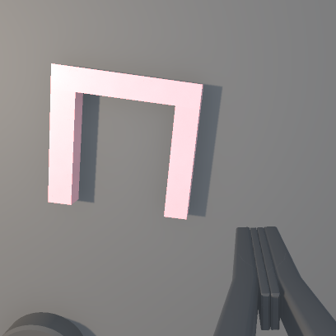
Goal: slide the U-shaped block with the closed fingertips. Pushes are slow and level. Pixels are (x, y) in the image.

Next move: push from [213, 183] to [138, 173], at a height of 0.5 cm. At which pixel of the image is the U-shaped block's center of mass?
[125, 129]

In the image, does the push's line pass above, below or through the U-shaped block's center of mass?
Below it

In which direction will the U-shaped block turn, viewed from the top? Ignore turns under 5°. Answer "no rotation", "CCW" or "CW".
CW
